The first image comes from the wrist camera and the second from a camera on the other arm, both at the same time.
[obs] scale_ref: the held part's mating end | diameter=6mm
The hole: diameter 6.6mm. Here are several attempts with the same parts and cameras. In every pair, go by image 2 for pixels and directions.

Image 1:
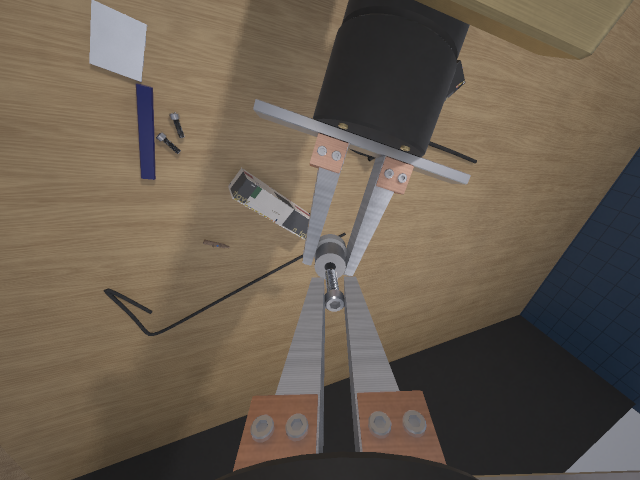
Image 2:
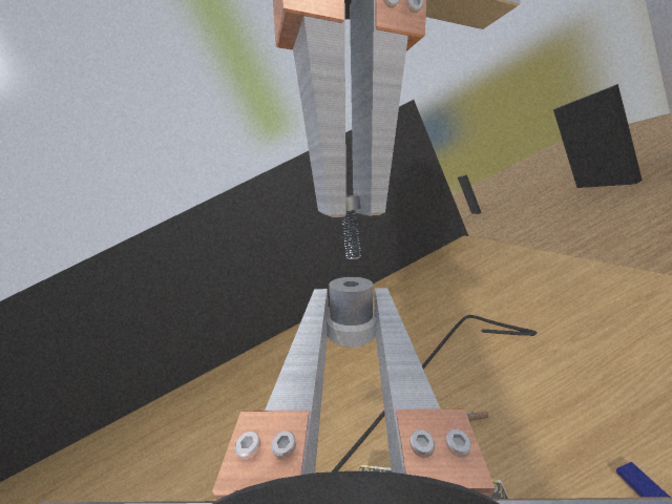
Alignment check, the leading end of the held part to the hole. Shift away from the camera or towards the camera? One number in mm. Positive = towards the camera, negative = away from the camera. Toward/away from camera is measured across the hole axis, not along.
-4
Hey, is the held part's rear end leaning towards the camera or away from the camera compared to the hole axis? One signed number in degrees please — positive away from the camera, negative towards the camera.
2

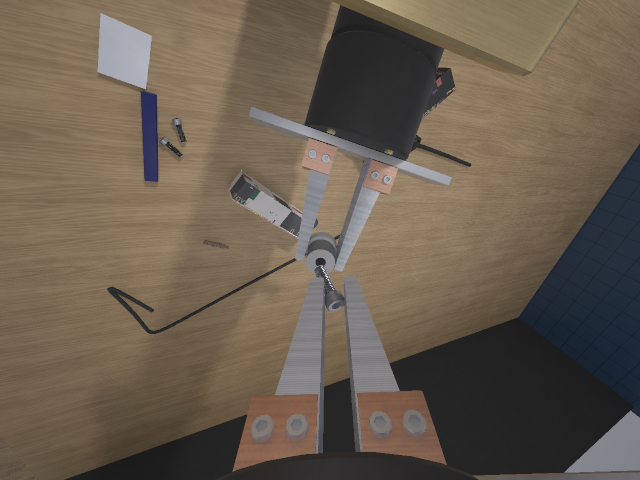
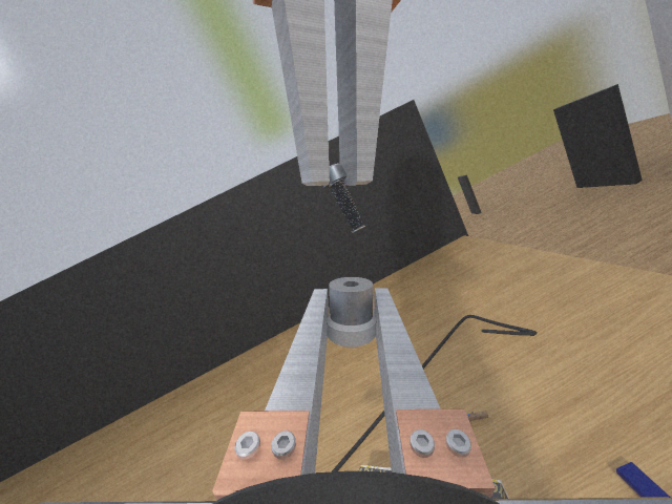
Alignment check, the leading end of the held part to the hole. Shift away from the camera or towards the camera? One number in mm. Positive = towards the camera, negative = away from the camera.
-10
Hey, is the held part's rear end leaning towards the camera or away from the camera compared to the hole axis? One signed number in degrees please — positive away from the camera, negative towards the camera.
8

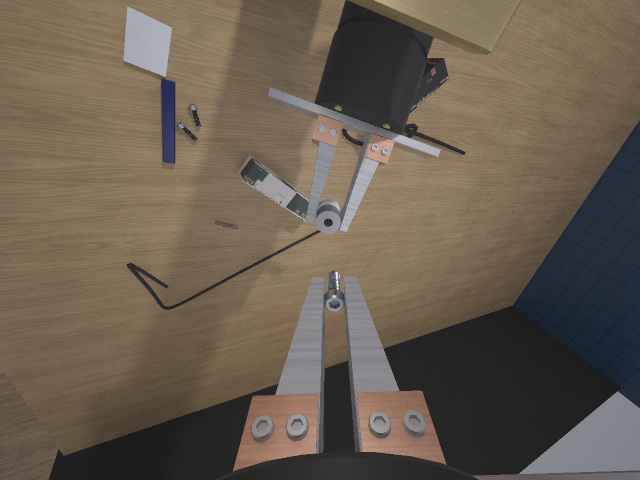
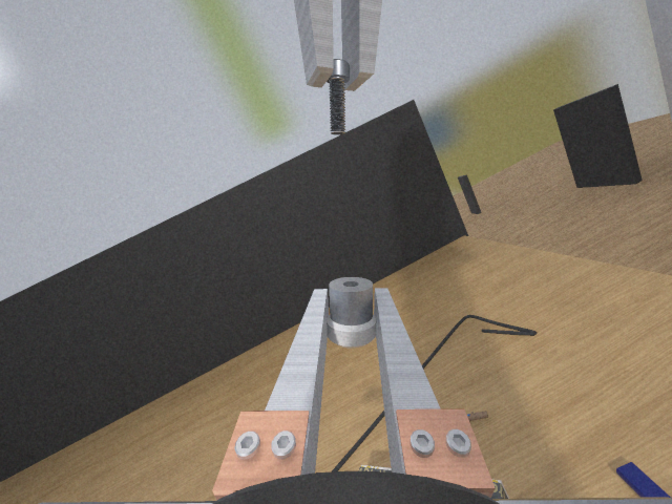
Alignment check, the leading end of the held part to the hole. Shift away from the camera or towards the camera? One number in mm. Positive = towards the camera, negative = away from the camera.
4
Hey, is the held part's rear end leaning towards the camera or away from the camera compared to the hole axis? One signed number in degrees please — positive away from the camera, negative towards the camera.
0

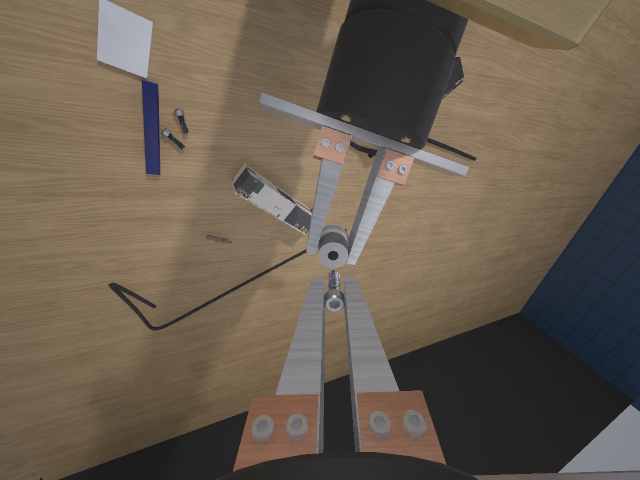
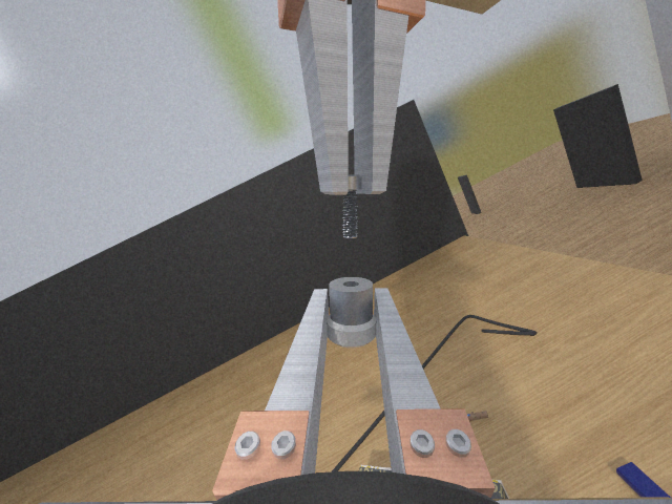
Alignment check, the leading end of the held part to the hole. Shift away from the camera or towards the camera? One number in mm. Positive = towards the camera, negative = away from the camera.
0
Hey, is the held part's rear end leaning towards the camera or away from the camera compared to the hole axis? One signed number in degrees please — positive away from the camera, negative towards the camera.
0

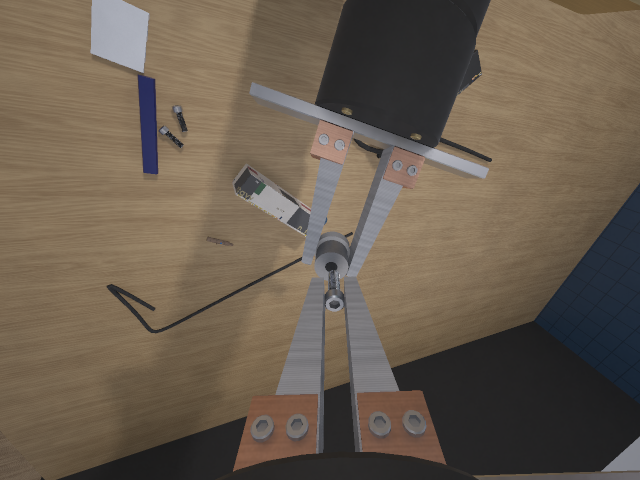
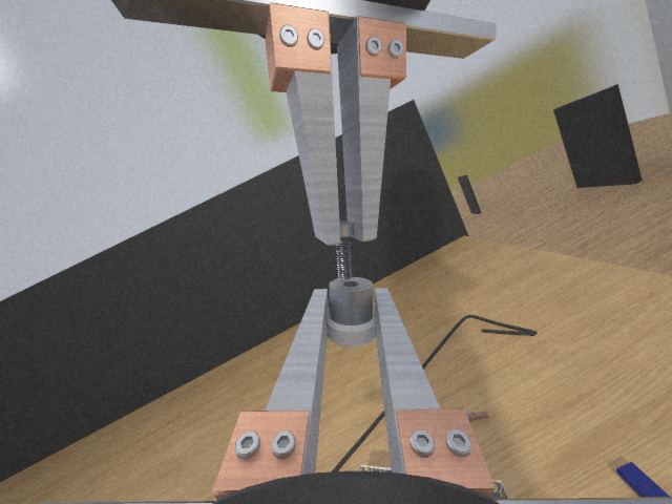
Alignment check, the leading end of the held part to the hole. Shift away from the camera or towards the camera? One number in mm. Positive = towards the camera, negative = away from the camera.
3
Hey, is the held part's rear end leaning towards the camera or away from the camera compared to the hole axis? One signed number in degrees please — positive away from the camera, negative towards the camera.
-1

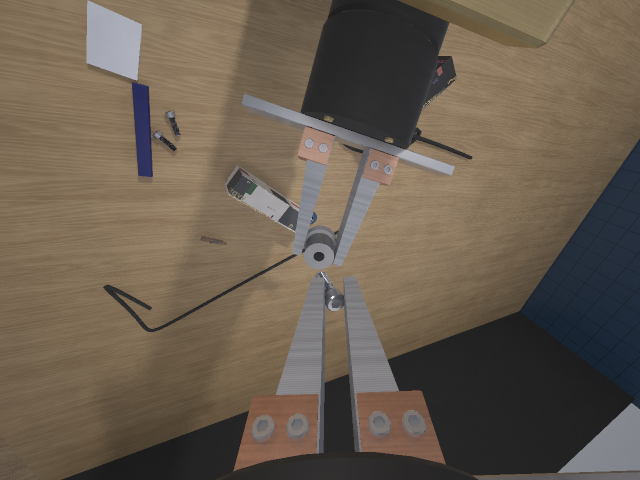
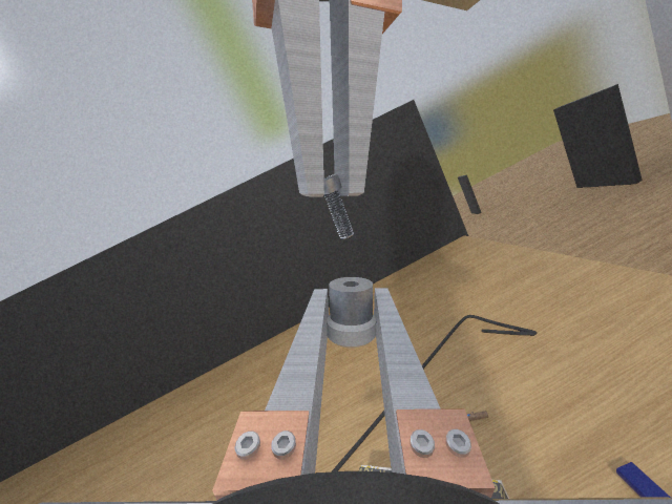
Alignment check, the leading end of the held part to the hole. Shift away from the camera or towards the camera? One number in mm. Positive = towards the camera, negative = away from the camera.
-1
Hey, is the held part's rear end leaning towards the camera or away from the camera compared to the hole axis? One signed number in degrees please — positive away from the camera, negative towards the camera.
-6
